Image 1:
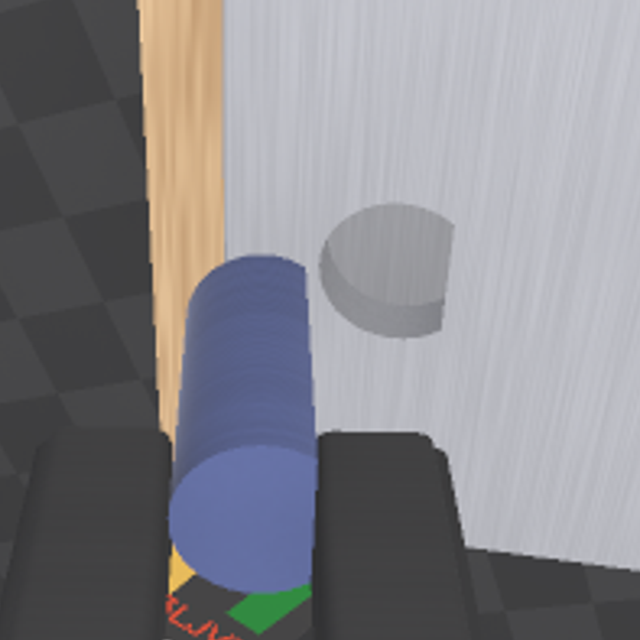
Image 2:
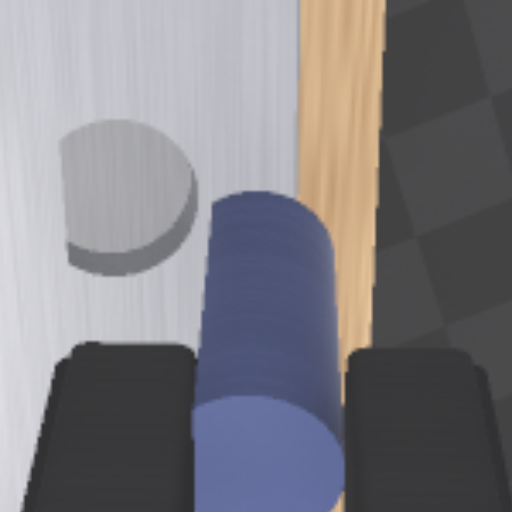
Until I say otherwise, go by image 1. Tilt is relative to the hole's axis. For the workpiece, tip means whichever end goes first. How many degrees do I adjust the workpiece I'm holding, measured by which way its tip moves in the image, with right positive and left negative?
9°
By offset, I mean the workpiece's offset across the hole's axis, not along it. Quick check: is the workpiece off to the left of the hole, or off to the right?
It's off to the left.
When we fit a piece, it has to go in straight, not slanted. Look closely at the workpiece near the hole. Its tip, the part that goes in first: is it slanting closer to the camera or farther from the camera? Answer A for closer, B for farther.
B
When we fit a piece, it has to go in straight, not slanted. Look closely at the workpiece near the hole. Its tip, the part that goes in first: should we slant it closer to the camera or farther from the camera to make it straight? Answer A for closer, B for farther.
A
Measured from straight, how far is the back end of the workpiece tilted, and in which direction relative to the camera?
9°, toward the camera
